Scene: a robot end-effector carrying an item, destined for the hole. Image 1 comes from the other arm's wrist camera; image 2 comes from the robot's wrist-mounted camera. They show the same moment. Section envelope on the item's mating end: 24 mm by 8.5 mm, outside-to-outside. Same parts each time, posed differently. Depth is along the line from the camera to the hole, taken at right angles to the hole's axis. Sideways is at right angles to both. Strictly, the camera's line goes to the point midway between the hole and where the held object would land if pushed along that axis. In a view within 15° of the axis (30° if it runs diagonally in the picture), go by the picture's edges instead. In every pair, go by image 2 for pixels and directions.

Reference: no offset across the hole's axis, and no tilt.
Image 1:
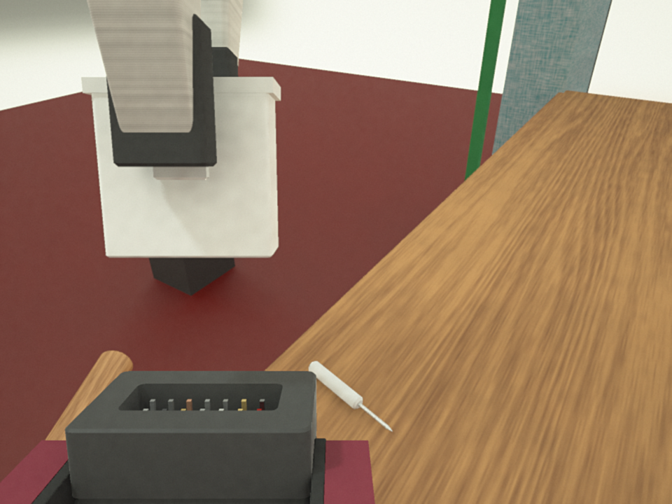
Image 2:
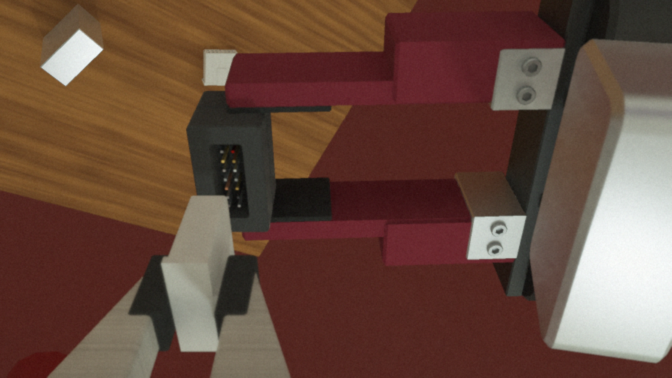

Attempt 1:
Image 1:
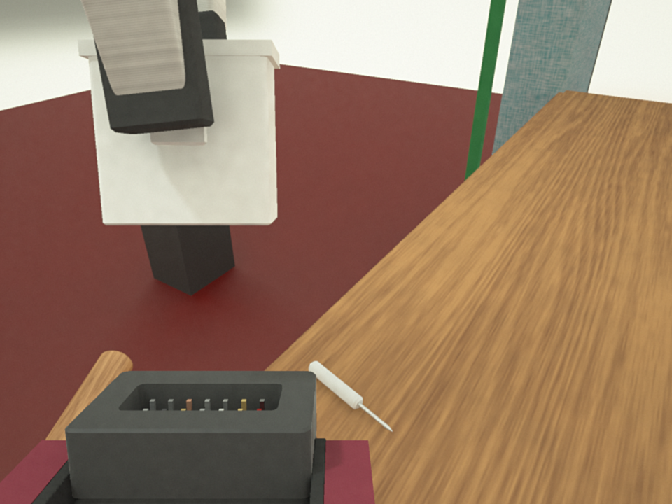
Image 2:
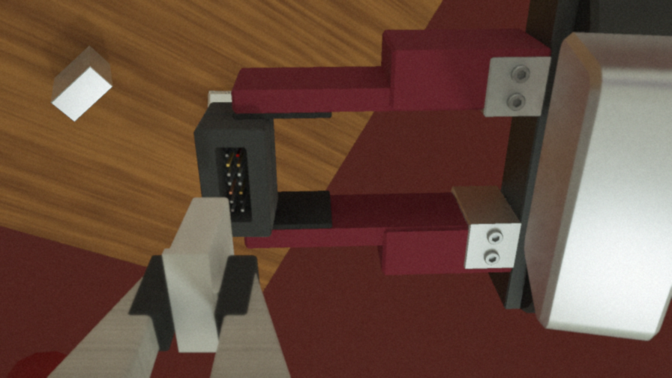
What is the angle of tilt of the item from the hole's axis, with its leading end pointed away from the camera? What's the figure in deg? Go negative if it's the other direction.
0
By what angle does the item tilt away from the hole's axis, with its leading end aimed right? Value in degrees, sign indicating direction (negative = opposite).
0
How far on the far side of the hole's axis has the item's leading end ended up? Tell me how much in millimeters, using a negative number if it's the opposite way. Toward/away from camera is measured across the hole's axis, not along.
0.1

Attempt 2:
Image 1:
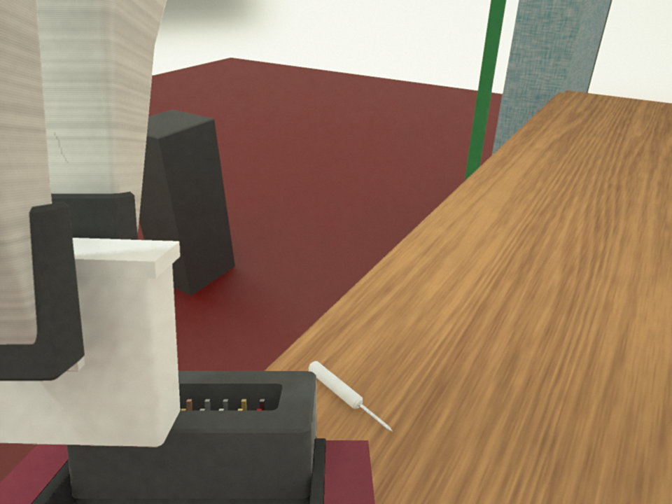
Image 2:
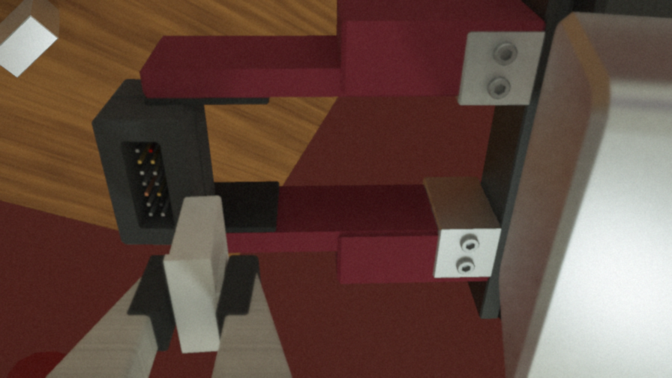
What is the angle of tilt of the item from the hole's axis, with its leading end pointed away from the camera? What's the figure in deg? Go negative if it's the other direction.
4
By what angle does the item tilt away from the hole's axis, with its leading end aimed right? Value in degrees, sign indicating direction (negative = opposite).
-3
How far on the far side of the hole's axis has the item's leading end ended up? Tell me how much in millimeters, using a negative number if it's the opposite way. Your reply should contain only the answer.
6.2

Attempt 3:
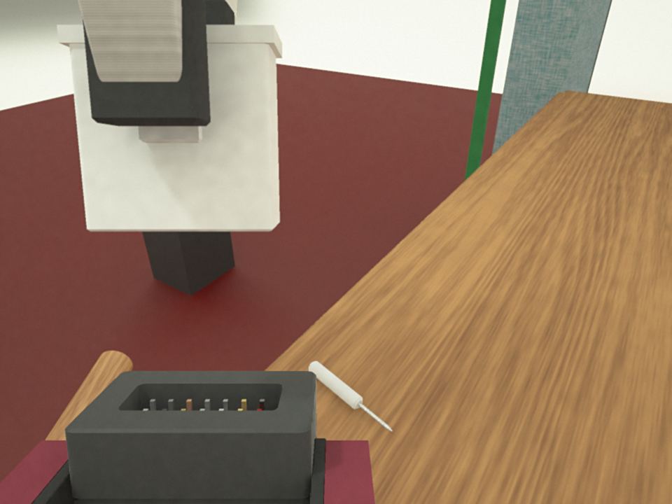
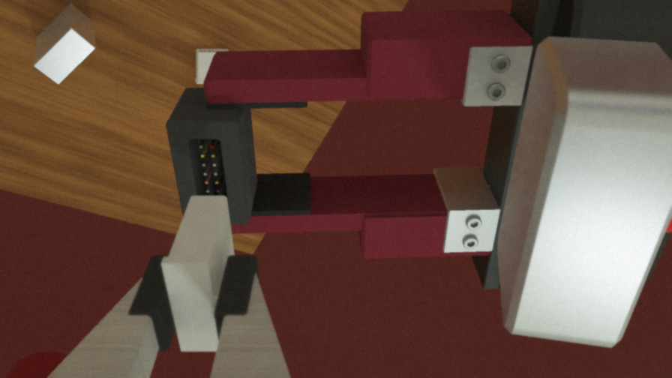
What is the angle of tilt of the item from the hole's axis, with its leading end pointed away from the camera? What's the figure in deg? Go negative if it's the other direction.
0
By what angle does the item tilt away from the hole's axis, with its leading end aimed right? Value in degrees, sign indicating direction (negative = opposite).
0
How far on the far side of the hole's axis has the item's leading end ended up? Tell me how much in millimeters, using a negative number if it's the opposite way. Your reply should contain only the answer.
-3.4

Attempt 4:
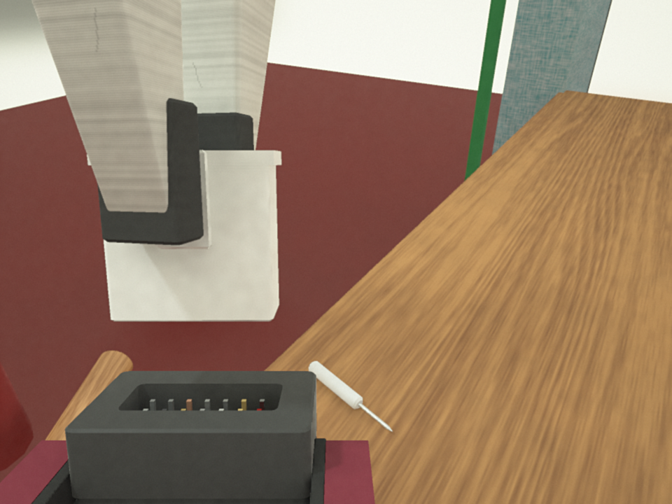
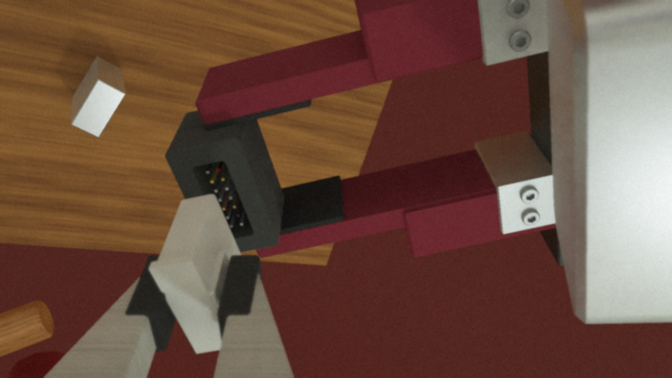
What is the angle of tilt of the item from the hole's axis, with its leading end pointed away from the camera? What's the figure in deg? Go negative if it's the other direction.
0
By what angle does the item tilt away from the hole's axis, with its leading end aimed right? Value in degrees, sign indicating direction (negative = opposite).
0
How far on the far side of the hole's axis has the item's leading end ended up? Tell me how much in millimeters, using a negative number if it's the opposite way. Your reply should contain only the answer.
0.0

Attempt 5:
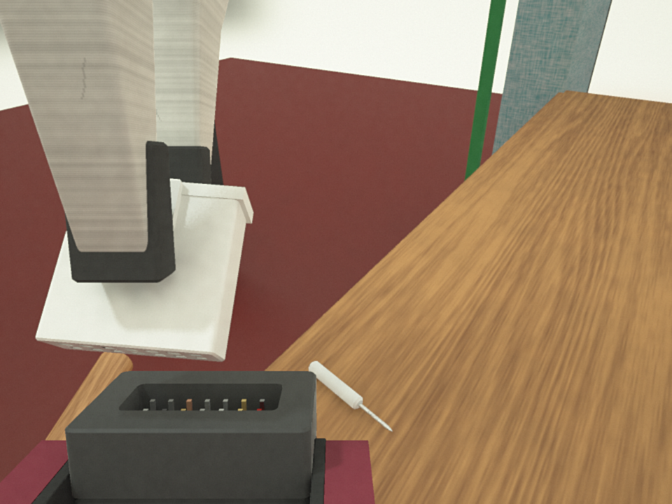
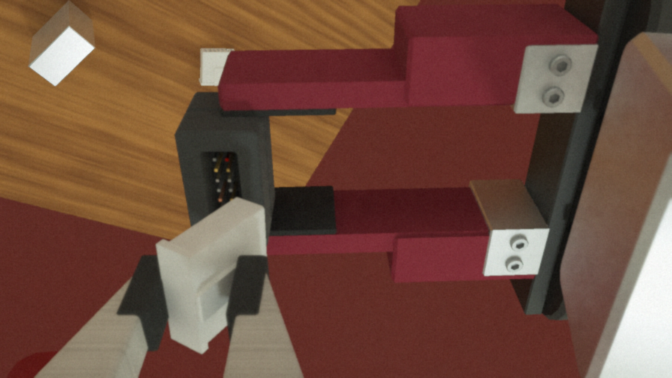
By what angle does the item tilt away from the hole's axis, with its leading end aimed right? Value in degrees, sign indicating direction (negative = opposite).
31
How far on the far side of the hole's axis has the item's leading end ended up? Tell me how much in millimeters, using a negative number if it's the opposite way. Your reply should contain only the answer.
4.6
